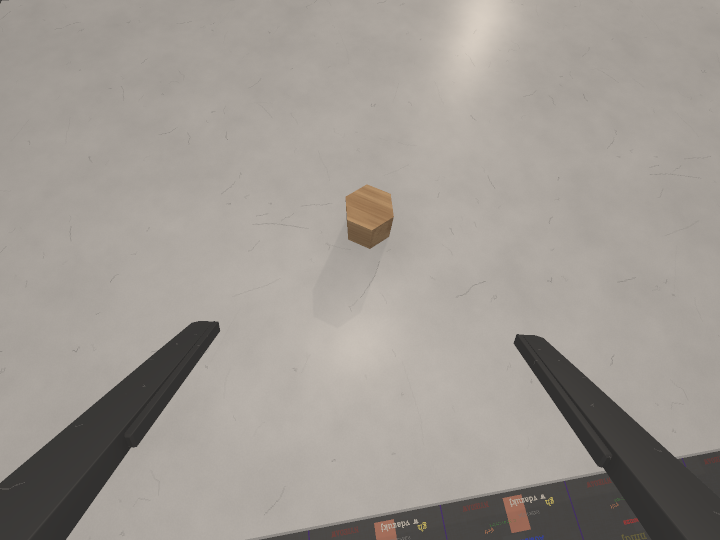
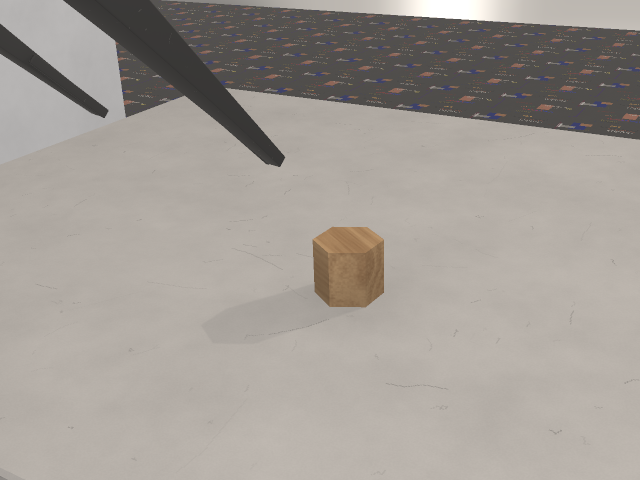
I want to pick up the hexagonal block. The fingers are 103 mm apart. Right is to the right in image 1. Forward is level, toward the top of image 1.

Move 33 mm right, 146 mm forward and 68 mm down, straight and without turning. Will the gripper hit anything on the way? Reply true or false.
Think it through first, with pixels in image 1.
Path of the gripper's tip: [367, 332] to [407, 143]
Height above the table: 118 mm to 50 mm
Nothing is in the way.
Answer: false

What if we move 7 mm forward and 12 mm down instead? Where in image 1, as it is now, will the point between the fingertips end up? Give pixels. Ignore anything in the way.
[365, 318]

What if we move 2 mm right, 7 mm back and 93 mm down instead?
[365, 365]

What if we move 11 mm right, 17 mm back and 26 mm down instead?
[391, 384]

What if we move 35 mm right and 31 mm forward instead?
[456, 251]
